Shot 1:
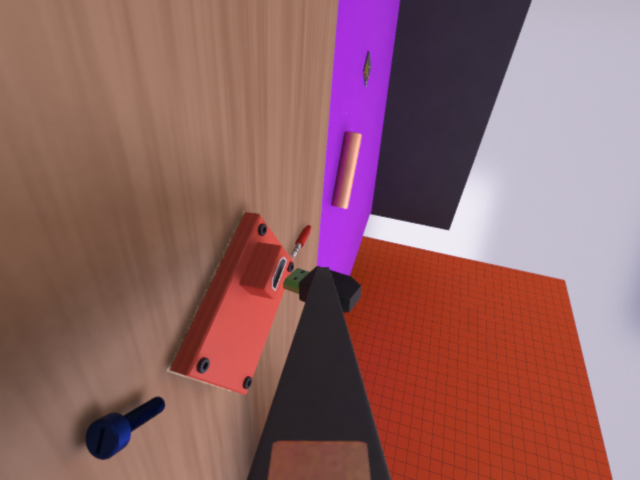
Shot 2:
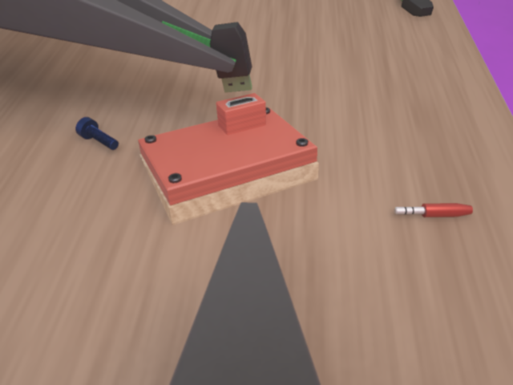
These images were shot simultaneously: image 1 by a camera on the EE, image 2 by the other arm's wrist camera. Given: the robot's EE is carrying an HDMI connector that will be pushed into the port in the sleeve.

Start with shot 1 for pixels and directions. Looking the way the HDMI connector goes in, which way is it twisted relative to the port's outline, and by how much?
Clockwise, 34°
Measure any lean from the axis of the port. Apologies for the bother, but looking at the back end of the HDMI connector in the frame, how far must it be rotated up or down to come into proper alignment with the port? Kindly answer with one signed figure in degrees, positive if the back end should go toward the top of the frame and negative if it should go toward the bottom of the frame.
+8°
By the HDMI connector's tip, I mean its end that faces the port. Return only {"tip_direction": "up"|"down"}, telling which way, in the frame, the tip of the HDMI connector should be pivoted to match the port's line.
{"tip_direction": "down"}
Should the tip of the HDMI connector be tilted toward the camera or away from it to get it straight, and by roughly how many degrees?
Toward the camera, 3°
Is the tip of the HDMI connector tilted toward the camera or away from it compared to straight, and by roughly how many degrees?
Away from the camera, 3°
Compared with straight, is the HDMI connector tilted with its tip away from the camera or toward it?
It's tilted with its tip away from the camera.
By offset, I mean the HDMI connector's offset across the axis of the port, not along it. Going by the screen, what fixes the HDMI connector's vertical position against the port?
Bring it higher
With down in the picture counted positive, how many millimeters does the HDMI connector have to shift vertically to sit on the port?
-0.8 mm
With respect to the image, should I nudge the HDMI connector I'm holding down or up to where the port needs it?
up
